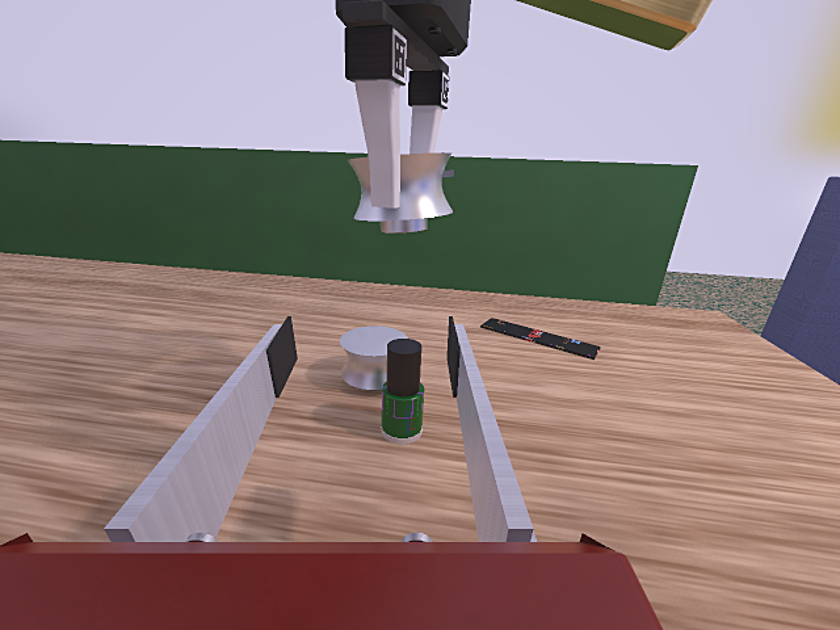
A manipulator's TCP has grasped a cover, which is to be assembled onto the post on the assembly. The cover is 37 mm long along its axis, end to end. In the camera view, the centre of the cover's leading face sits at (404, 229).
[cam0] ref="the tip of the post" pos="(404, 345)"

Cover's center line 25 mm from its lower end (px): (401, 182)
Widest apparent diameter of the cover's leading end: 47 px
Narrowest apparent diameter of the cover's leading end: 6 px
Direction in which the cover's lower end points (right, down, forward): [0.06, 0.93, 0.36]
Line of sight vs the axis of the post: 63°
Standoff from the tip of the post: 70 mm
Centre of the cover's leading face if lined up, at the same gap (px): (408, 231)
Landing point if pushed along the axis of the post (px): (401, 342)
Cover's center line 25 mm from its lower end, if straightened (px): (405, 182)

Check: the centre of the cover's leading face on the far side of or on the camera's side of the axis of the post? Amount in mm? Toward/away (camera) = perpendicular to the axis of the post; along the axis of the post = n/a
Far side, 5 mm

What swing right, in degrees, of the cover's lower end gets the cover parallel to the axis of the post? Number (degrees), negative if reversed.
-6

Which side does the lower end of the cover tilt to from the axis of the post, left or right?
Right

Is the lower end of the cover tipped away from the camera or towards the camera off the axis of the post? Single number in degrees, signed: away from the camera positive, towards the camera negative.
-2
